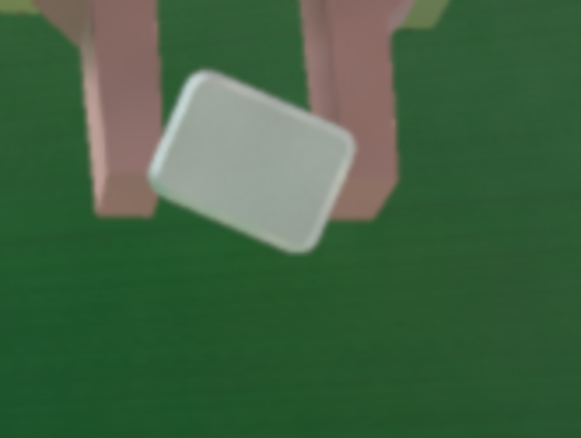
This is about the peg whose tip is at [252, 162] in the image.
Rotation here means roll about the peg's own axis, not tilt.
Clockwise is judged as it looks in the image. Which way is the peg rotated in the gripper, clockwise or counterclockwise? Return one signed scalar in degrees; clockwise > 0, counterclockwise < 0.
+22
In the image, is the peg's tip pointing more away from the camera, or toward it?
Toward
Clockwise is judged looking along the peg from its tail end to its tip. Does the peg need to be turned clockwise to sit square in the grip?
Yes
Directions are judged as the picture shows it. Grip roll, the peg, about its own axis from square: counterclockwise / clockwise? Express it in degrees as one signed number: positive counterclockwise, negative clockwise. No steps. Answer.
-22
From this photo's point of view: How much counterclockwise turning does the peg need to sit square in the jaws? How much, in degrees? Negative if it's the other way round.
+22
